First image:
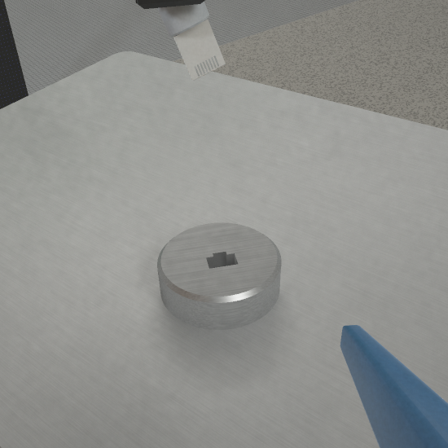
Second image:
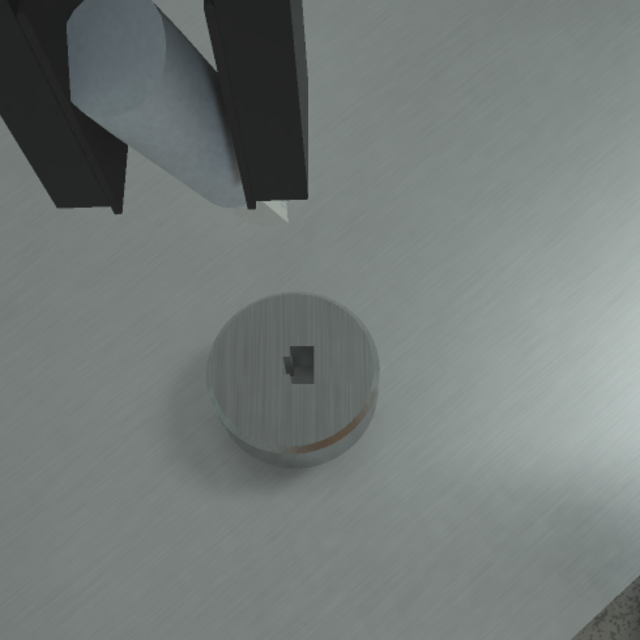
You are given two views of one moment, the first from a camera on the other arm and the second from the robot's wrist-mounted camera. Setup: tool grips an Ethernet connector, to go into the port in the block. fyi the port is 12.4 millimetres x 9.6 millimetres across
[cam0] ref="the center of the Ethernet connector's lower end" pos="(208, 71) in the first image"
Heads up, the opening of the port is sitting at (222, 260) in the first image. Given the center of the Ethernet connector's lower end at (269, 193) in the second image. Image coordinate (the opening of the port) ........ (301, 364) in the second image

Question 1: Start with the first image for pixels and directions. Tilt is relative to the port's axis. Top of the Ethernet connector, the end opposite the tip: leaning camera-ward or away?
Away
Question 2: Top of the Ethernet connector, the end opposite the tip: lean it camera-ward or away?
Camera-ward
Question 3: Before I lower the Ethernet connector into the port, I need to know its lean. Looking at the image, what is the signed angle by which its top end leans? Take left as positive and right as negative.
21°
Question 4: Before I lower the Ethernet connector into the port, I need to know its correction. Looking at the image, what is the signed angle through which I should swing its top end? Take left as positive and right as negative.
-21°
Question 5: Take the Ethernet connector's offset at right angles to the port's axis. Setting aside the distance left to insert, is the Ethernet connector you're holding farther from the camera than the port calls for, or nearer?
Nearer
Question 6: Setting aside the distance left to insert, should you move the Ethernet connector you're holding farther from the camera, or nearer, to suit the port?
Farther
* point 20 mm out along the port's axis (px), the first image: (220, 222)
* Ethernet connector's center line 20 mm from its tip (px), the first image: (183, 10)
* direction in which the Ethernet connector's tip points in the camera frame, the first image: [0.43, 0.79, 0.44]
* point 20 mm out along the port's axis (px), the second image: (296, 334)
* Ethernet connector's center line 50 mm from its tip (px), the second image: (111, 53)
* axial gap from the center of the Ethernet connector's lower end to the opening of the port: 82 mm
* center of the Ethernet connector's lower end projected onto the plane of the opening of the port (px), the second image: (302, 373)
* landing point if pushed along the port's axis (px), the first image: (215, 262)
